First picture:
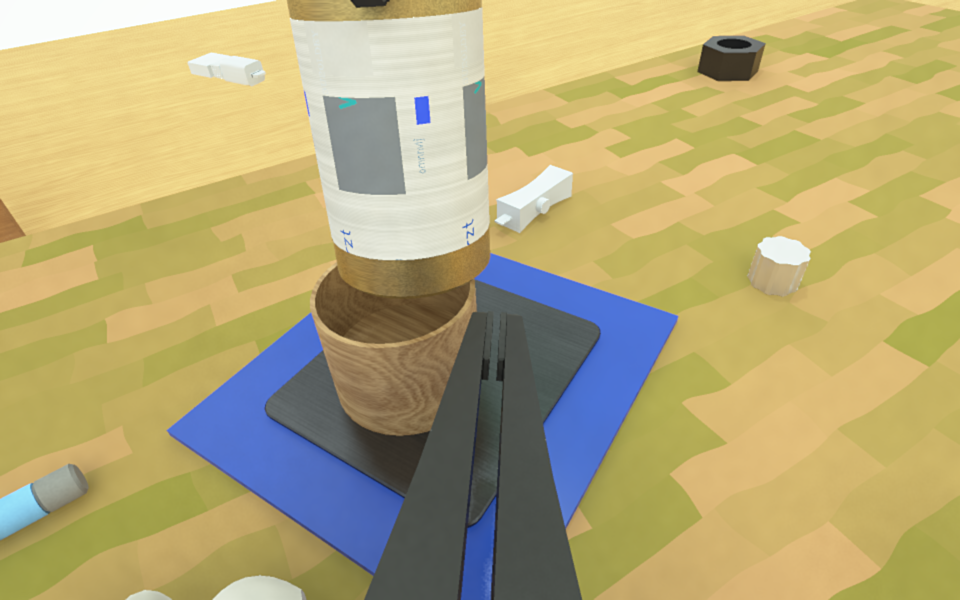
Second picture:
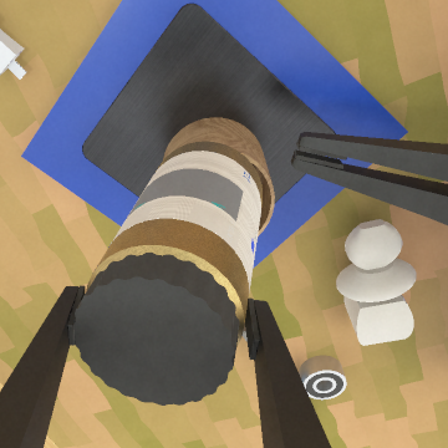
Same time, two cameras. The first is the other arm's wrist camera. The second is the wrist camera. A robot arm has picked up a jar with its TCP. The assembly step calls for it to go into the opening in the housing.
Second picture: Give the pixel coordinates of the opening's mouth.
[215, 204]

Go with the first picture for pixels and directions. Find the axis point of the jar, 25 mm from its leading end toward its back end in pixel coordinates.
[407, 188]

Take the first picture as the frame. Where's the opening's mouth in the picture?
[393, 288]

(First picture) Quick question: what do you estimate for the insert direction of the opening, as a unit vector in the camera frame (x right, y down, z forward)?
[0.05, 0.75, 0.66]

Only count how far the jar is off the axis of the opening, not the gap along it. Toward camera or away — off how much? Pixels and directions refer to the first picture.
3.7 mm away from the camera.

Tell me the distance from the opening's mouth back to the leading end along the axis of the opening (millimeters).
5.7

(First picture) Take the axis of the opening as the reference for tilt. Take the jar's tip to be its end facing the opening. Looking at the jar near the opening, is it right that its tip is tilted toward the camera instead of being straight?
Yes

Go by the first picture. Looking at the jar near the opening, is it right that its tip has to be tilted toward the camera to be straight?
No

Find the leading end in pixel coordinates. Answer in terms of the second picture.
[206, 194]

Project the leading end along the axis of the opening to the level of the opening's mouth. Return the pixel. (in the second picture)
[206, 188]

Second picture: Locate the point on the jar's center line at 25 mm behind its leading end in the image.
[197, 220]

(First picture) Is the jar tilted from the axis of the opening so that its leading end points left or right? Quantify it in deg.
2° left

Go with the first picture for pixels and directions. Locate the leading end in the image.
[415, 263]

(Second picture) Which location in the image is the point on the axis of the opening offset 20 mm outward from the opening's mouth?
[217, 226]

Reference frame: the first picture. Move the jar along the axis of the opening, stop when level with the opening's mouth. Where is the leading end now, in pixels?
[417, 277]

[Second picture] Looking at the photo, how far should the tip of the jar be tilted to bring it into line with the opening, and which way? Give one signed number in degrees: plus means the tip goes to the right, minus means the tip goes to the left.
-10°

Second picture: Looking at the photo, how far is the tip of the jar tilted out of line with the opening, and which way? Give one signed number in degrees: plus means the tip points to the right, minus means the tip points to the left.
10°
